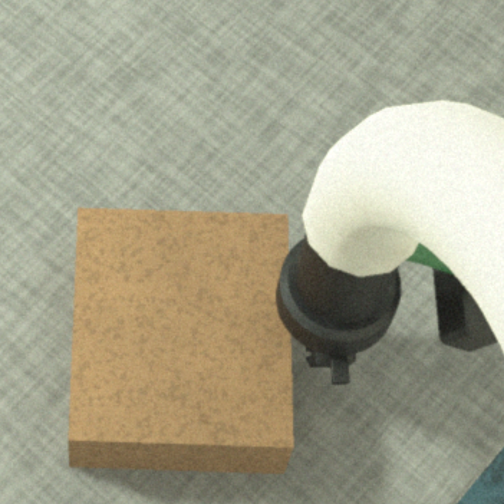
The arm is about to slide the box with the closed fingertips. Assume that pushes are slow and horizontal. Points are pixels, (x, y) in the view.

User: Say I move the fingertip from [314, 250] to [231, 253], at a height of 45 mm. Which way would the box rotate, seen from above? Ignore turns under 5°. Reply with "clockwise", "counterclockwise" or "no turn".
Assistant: counterclockwise

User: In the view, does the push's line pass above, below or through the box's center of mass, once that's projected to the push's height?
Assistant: Above it

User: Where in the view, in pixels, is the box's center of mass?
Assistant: [179, 339]

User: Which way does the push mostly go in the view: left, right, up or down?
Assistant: left
